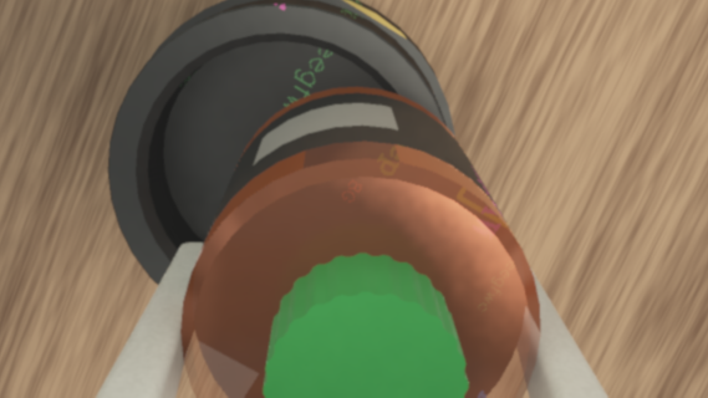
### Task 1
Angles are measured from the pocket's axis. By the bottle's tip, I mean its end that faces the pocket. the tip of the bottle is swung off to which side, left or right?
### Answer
left

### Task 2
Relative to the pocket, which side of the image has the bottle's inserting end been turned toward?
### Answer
Left

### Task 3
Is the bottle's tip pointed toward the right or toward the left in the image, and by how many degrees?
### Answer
Toward the left, 3°

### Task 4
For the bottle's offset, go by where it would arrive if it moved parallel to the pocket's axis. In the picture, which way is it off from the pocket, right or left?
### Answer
right

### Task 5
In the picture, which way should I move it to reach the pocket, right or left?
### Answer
left

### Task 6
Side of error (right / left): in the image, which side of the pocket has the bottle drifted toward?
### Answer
Right

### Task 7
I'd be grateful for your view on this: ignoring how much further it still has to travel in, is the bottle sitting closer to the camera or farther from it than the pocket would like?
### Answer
farther

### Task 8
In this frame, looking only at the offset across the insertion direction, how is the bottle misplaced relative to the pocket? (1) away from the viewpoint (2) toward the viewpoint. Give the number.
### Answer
1

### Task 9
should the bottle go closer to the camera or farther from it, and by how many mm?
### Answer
closer to the camera, 2.1 mm
